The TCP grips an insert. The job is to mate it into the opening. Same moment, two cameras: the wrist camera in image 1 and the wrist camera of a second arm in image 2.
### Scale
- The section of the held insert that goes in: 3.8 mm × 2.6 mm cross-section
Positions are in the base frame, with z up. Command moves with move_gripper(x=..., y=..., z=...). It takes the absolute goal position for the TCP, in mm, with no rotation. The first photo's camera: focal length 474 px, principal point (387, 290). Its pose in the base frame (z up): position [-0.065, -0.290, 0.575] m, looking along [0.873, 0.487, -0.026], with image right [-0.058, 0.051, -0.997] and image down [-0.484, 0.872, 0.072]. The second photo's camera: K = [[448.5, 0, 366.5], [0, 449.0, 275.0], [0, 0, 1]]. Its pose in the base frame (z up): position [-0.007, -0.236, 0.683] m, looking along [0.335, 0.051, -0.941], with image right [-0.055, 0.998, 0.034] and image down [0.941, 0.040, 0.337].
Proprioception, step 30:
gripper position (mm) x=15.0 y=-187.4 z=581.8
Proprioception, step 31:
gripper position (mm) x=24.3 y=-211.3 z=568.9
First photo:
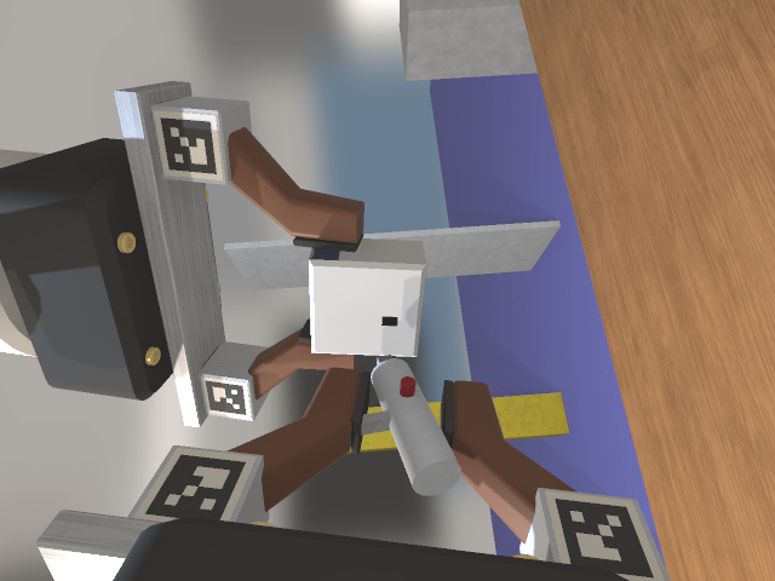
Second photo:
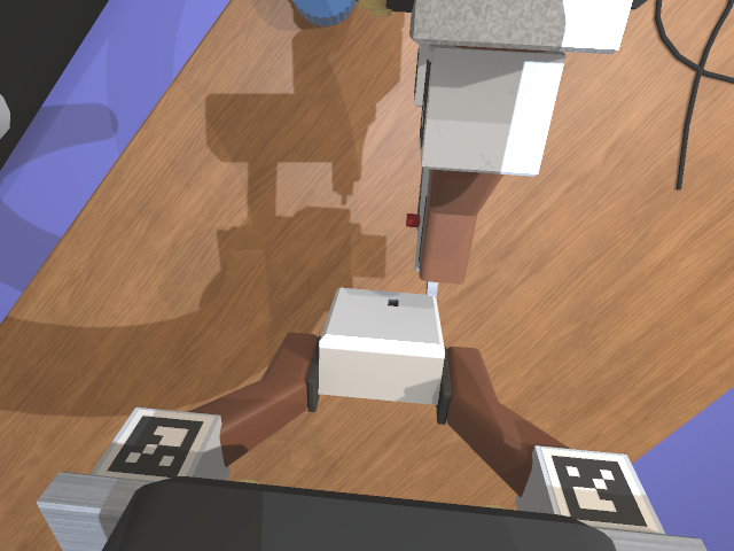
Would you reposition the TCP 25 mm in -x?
move_gripper(x=-0.7, y=-211.3, z=568.9)

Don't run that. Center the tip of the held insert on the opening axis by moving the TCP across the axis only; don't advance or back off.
move_gripper(x=24.2, y=-220.8, z=566.7)

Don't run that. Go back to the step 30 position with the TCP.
move_gripper(x=15.0, y=-187.4, z=581.8)
